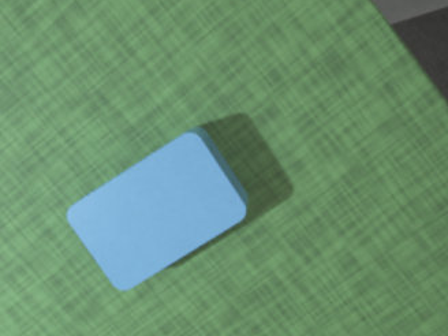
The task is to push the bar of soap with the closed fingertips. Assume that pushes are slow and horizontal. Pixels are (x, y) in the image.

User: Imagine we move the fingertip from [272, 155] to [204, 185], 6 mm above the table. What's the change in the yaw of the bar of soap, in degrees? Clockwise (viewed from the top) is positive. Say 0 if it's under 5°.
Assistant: 0
